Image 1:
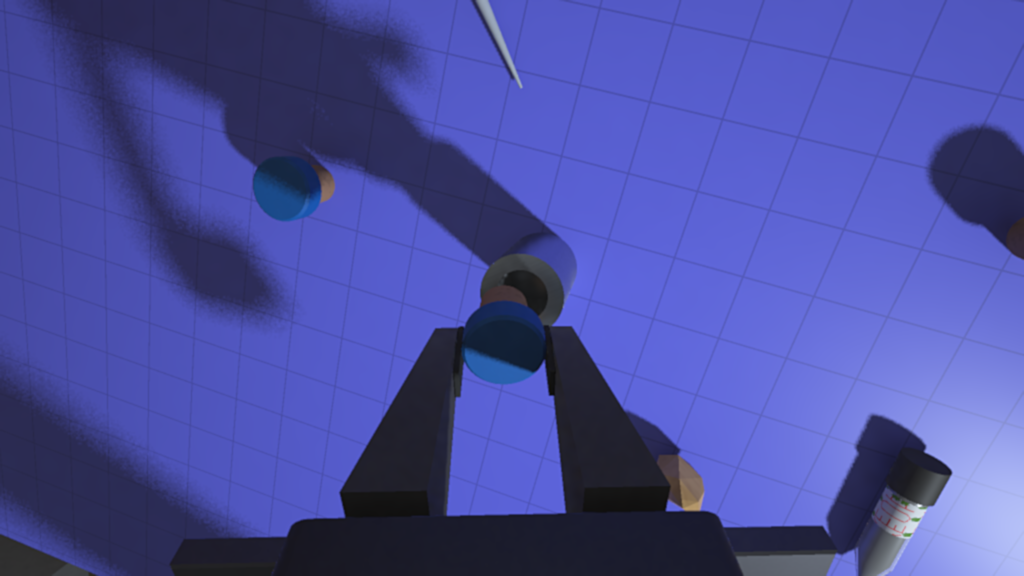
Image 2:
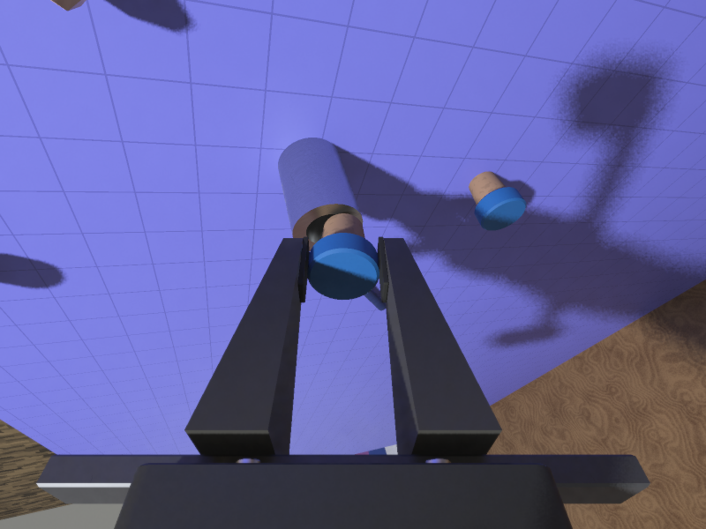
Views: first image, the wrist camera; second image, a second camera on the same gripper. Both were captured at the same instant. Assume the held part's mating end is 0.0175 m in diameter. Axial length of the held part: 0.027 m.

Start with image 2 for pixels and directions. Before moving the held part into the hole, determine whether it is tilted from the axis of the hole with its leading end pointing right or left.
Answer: right

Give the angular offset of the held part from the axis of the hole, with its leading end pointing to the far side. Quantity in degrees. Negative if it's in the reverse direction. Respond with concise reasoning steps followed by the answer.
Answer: If it were straight, the held part would be seen about 52° from end-on
It's seen about 38° from end-on
Its tail end leans 52 - 38 = 14° to the near side, so its leading end points to the far side
So: +14

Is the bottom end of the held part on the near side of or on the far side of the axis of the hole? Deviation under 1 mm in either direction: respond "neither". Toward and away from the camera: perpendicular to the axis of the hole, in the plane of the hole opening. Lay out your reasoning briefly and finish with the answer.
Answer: Image 2: leading end at (343,229), hole at (328,229)
Image 1: leading end at (503,306), hole at (521,295)
Let g be the gap along the axis, d the offset away from image 2's camera, and s the offset to the right in image 2
s ≈ 5.7 mm
In image 2 it looks 1.6 mm out along the axis: 0.78 g + 0.63 d - 0.02 s = 1.6
In image 1 it looks 6.2 mm out along the axis: 0.35 g - 0.68 d + 0.65 s = 6.2
Solving: g = 3.6 mm, d = -1.8 mm
So: near side
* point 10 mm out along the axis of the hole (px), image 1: (515,304)
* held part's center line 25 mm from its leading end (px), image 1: (504,349)
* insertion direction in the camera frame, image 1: [0.22, -0.27, 0.94]
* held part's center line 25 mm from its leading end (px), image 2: (343,274)
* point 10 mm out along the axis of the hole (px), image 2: (333,249)
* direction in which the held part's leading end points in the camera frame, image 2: [0.00, -0.68, 0.74]
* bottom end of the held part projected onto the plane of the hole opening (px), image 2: (341,222)
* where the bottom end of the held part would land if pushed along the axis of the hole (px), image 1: (506,302)

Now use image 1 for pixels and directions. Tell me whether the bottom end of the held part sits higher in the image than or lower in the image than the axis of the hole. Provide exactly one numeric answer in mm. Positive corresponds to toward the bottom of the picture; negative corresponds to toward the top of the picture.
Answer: +2.8

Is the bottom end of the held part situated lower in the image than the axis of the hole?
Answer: yes
